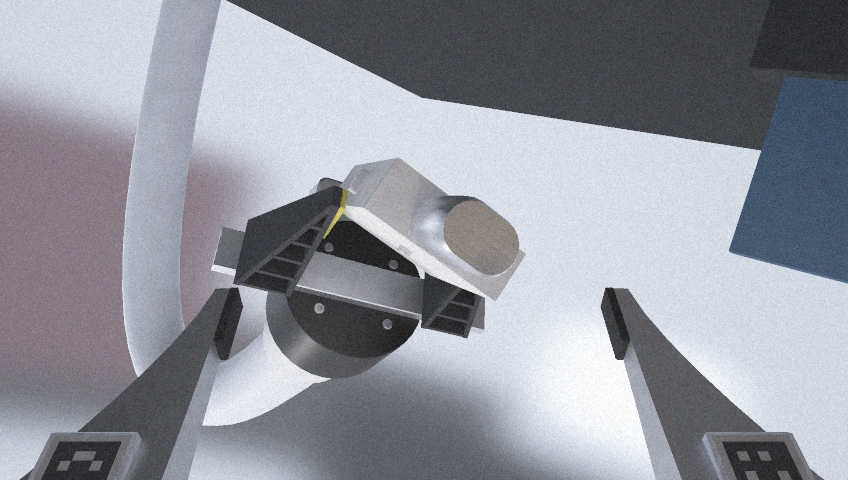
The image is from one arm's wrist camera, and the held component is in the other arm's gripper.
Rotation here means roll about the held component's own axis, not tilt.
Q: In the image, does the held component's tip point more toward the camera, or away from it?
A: Toward
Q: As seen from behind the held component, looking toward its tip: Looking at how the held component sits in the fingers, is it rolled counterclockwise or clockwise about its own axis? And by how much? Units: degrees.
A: Counterclockwise, 19°
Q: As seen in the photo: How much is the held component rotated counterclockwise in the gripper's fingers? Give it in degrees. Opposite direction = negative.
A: -19
